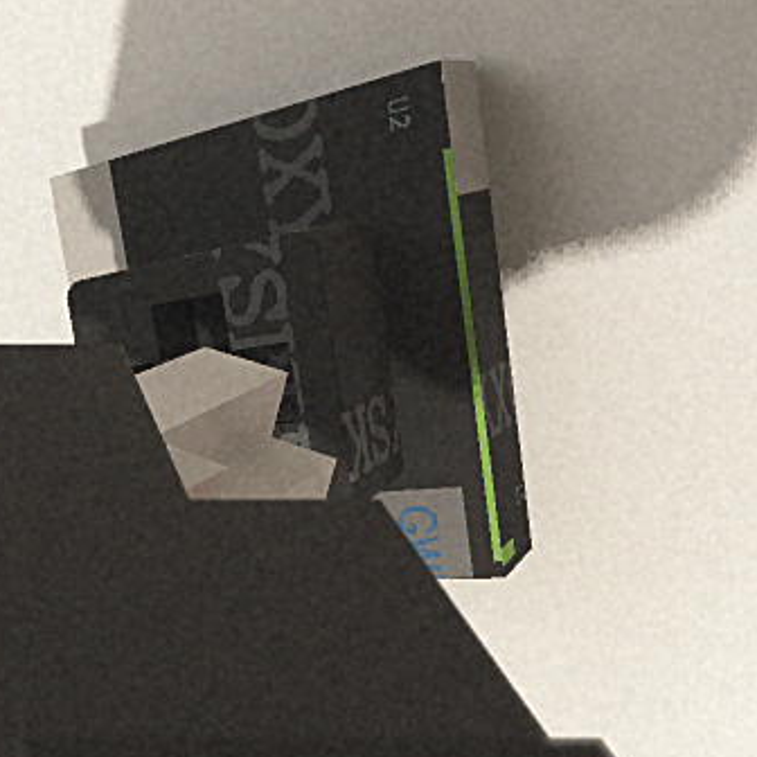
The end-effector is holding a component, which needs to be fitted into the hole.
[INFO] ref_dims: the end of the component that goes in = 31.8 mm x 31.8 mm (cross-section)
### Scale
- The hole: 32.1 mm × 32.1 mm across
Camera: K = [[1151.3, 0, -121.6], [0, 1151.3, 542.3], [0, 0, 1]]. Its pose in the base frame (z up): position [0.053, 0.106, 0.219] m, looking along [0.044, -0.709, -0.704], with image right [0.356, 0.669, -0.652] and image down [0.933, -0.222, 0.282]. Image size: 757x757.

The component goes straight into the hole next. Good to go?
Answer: Not yet. Swing the component's tail end 3 deg toward the camera, pivoting on its tip. Roll it 24 deg counterclockwise, as seen from its tail end. Move the component 11 mm up in the image and 11 mm away from the camera. Then push it straight in.
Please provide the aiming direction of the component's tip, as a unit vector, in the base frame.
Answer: [-0.02, 0.05, -1.00]
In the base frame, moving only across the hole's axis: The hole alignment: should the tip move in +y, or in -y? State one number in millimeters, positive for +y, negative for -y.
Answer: -12
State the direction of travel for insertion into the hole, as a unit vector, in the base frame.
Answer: [0.00, 0.00, -1.00]
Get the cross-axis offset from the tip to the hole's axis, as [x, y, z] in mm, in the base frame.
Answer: [-9.8, -11.7, 0.0]
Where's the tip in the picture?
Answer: [221, 462]
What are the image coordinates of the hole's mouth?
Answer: [201, 394]
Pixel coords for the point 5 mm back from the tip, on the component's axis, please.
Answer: [204, 471]
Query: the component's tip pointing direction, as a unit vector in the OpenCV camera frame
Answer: [0.68, -0.31, 0.67]
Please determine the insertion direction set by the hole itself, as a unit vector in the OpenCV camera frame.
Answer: [0.65, -0.28, 0.70]
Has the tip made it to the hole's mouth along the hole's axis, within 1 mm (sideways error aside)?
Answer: no
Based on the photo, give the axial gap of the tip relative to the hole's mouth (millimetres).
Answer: 23 mm
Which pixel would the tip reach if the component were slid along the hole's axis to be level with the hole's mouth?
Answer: [285, 428]
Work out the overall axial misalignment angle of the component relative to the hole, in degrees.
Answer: 3 deg
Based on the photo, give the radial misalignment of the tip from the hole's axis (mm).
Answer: 15 mm
